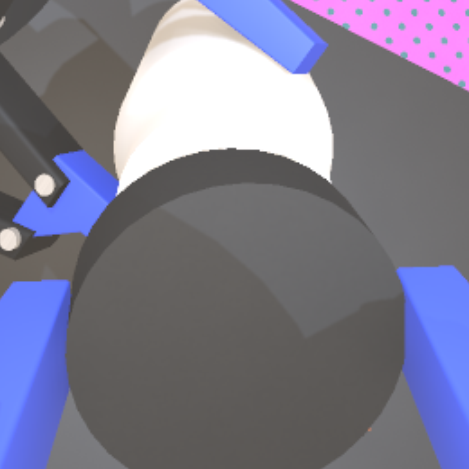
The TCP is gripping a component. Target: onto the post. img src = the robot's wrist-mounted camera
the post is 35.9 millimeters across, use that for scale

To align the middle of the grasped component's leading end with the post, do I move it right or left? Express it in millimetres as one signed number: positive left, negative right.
0
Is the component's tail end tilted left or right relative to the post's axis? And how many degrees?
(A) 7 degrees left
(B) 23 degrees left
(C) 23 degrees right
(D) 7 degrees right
D
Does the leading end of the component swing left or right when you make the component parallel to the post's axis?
right
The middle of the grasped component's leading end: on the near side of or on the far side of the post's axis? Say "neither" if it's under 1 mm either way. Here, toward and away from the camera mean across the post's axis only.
neither
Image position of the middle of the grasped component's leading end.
[226, 292]
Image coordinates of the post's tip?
[225, 213]
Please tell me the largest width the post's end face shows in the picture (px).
211 px
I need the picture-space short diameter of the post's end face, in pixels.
196 px
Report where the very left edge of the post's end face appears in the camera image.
[119, 216]
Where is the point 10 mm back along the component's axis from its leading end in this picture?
[238, 336]
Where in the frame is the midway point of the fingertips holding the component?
[233, 318]
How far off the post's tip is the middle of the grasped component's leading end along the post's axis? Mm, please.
25 mm
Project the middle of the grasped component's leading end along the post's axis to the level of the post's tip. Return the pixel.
[224, 213]
